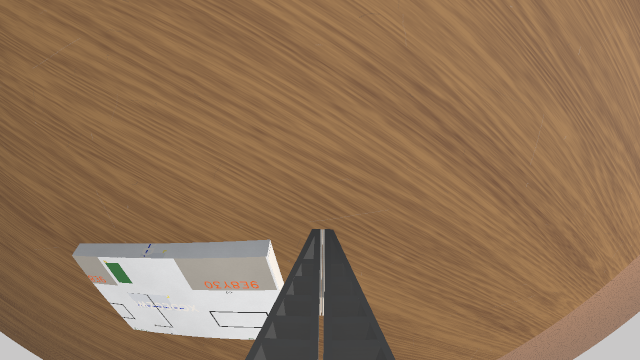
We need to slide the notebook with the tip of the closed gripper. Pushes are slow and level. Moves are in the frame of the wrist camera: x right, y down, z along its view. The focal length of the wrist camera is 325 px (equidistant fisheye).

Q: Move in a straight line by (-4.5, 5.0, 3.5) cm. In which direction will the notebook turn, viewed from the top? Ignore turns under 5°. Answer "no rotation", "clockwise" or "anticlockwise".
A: clockwise

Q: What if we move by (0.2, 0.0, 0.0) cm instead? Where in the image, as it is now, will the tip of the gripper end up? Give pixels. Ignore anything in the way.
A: (327, 239)
